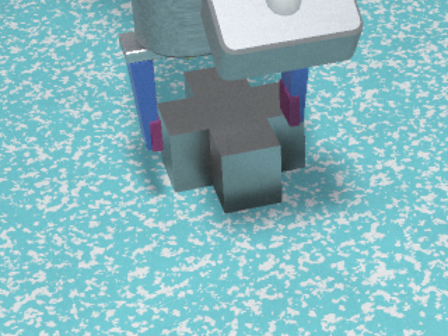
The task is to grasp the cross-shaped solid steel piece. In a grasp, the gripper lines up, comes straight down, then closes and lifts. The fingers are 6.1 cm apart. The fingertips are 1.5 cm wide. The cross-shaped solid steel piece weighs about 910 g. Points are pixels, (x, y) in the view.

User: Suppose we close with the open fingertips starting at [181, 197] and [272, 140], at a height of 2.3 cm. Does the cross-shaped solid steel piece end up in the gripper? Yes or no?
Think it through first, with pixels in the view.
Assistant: Way in: a finger hits the cross-shaped solid steel piece at [263, 113].
Answer: No
